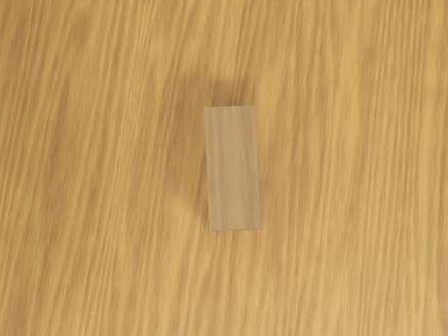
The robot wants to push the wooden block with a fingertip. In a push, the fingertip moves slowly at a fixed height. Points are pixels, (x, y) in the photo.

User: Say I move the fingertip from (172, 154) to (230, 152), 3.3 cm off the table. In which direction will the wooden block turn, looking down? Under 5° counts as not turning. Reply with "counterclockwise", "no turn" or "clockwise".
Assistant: clockwise

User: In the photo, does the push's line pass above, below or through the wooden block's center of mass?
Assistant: Above it

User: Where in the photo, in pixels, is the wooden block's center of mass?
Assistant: (232, 171)

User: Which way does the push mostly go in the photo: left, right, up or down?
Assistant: right
